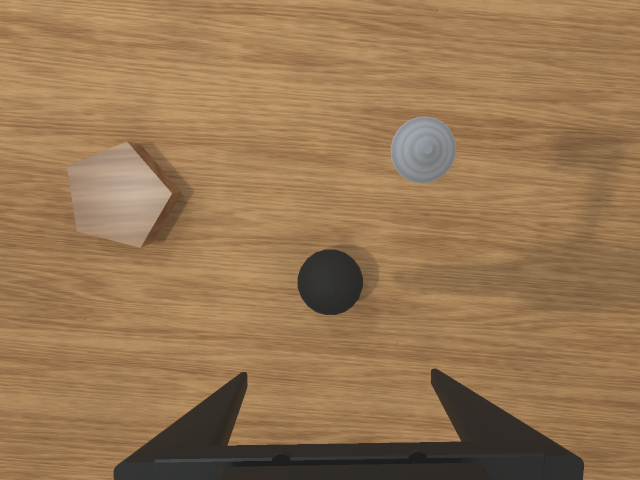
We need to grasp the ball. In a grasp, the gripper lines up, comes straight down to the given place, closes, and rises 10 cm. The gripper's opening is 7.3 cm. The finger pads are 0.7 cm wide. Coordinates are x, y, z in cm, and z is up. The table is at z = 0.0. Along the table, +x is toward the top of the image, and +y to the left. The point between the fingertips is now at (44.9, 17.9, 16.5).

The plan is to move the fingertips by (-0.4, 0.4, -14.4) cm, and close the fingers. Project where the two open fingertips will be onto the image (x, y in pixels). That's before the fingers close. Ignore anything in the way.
(275, 289) and (373, 287)

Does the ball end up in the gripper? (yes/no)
yes

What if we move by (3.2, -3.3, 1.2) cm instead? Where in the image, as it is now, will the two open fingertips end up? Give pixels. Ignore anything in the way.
(332, 311) and (537, 308)

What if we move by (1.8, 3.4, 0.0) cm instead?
(158, 336) and (344, 332)

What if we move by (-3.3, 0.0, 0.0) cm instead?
(249, 454) and (427, 451)
